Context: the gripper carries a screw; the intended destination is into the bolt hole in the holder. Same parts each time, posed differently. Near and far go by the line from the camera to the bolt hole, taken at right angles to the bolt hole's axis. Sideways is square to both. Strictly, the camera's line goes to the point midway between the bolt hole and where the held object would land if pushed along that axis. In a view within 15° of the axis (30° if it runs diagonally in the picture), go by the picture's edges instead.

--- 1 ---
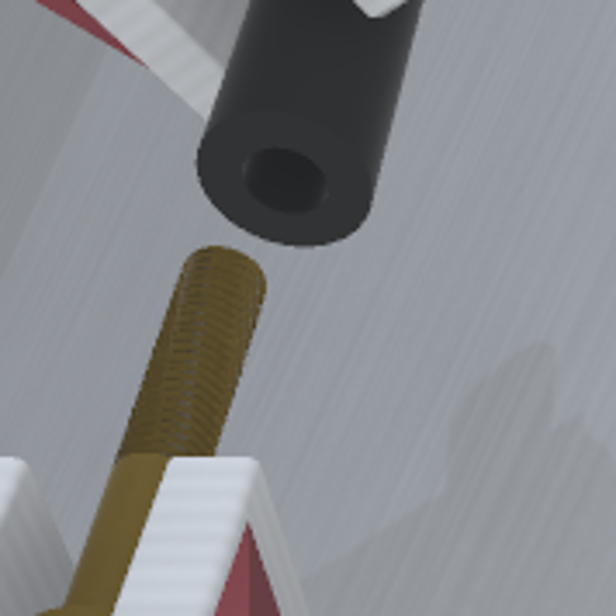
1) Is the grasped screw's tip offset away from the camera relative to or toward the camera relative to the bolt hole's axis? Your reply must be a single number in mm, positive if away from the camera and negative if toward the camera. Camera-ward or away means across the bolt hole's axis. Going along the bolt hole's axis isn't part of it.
-2

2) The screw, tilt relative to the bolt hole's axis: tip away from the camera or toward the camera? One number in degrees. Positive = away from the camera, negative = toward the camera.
2

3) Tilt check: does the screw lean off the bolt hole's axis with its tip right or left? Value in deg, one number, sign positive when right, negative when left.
1
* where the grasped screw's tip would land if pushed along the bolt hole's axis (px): (265, 150)

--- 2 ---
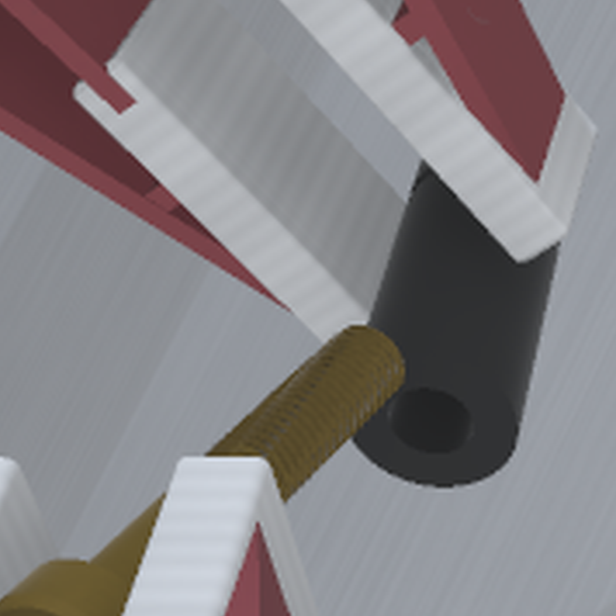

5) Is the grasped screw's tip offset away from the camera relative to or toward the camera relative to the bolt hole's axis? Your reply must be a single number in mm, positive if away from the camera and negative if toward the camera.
-5

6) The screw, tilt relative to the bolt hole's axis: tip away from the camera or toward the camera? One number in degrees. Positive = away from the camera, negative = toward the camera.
4

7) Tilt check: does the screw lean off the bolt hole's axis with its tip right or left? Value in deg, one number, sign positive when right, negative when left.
17
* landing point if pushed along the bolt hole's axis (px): (371, 351)

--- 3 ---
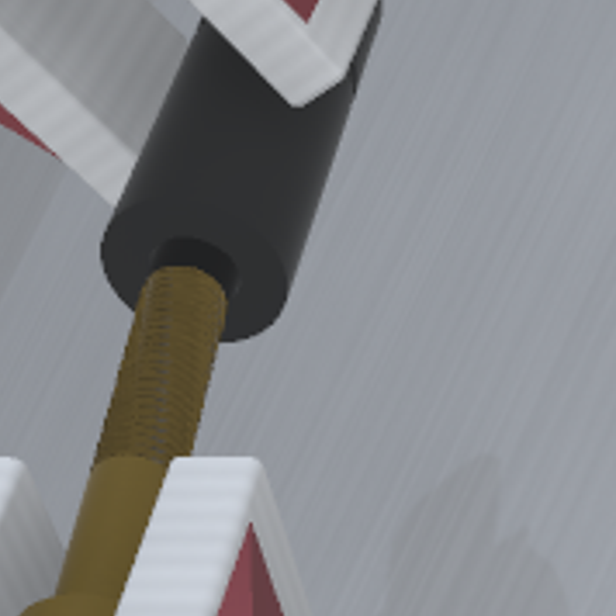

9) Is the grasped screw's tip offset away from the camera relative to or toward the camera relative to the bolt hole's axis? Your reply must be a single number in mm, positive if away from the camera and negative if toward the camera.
0

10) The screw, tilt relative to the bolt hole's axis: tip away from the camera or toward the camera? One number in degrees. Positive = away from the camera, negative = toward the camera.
4

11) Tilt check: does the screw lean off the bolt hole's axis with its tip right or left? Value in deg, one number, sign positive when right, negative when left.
-4
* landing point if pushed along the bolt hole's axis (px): (194, 274)

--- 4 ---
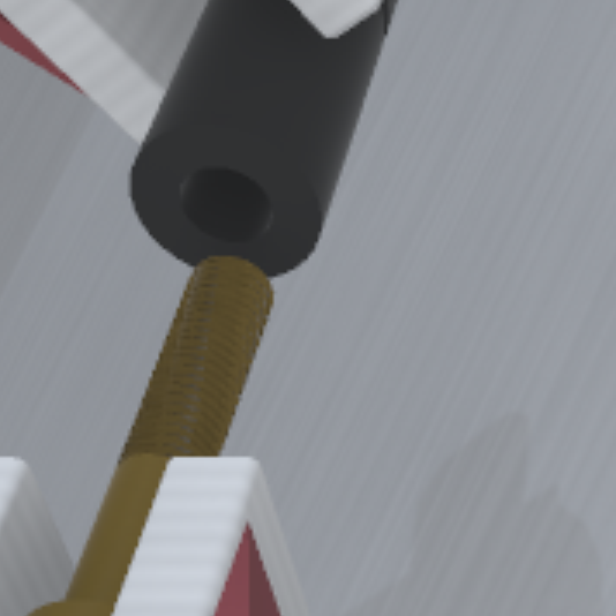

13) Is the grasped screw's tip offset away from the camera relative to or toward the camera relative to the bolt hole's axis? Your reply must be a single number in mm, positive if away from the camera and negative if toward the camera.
5

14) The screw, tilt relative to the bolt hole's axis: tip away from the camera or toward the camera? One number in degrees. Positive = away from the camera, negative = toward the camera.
0

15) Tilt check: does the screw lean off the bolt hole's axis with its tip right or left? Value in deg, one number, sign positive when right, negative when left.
0
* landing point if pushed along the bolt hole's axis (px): (241, 263)

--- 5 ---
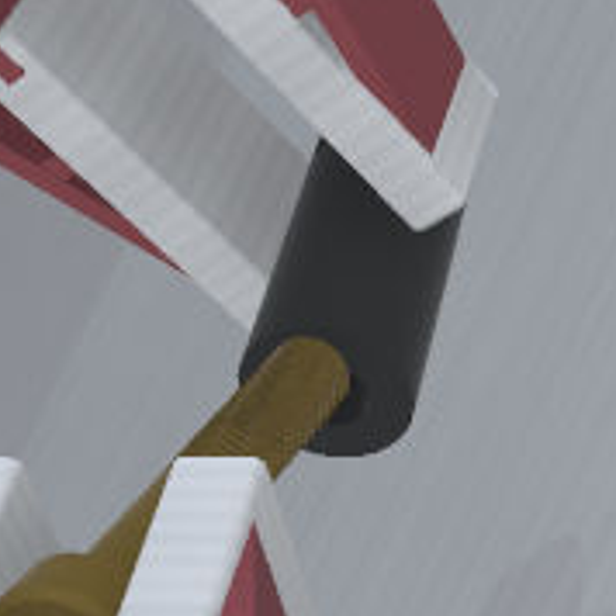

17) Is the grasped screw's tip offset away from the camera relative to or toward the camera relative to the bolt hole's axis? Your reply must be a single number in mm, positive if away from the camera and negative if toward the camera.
-4

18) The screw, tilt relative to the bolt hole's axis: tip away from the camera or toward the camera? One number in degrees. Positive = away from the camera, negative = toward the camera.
12

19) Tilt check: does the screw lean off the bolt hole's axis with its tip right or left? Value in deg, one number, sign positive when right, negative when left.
12
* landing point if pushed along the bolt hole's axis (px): (319, 348)
